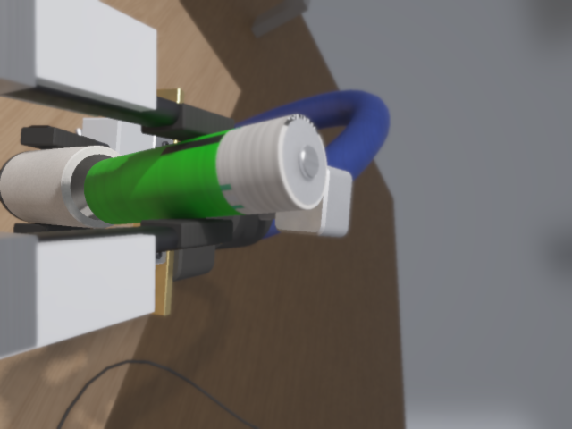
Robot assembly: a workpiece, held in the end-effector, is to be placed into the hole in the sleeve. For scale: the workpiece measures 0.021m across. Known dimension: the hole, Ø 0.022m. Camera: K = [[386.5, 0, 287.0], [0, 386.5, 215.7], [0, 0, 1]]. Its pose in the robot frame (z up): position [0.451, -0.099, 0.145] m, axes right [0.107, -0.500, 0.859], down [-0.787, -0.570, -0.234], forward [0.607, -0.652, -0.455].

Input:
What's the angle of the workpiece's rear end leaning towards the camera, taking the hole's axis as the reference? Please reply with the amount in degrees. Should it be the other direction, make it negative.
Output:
3.8

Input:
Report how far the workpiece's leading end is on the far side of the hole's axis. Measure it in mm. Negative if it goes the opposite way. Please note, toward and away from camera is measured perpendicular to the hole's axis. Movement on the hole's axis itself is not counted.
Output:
-2

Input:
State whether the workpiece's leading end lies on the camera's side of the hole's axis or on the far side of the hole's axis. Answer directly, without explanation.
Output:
Camera's side

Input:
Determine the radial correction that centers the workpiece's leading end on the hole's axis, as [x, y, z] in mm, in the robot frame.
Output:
[2.0, -0.3, 0.4]

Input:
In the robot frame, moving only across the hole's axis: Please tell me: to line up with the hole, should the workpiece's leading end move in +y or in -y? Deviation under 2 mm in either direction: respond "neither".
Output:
neither

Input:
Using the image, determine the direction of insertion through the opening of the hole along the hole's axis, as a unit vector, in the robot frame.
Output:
[0.23, 0.15, -0.96]

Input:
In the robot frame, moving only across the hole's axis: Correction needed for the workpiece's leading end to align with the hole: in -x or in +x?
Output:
+x

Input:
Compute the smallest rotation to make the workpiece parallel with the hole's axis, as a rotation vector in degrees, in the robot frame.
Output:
[6, -2, 1]

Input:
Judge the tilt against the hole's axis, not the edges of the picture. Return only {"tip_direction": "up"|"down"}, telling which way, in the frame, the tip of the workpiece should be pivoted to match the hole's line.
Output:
{"tip_direction": "up"}

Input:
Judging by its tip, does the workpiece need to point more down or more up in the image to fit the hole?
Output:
up
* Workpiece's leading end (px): (115, 191)
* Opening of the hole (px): (102, 187)
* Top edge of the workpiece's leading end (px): (112, 159)
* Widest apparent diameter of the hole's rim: 67 px
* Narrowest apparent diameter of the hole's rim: 59 px
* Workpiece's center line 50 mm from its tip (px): (236, 173)
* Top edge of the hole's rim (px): (101, 154)
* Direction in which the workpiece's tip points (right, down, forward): [-0.84, 0.06, 0.54]
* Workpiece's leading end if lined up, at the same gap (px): (119, 187)
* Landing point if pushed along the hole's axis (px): (98, 191)
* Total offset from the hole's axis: 2 mm
